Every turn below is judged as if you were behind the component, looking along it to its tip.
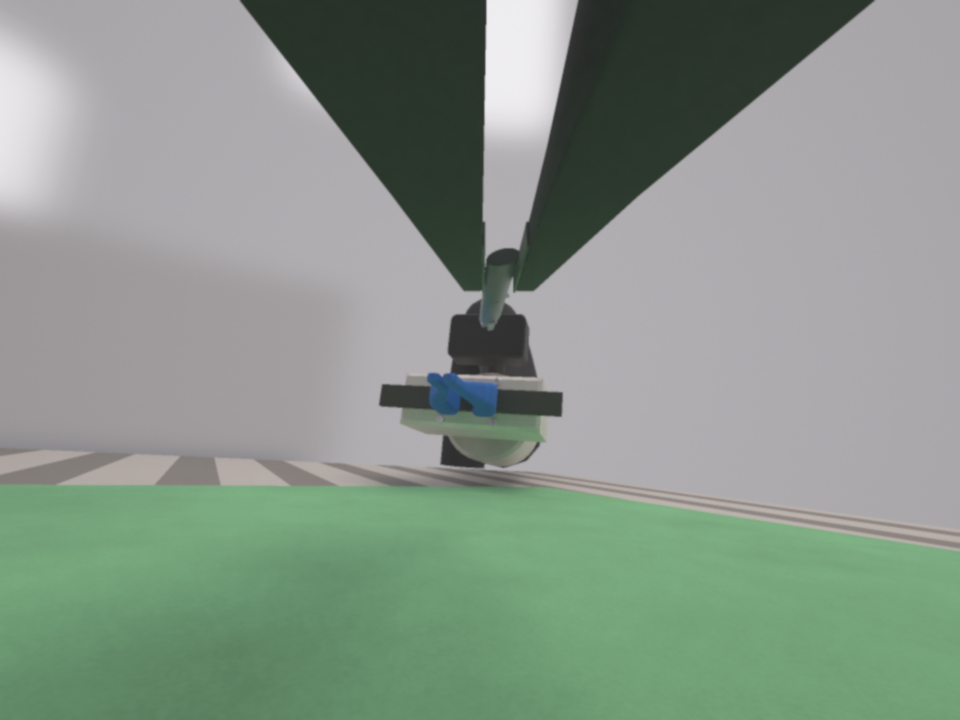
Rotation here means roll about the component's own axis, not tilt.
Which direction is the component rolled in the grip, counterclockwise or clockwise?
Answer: counterclockwise
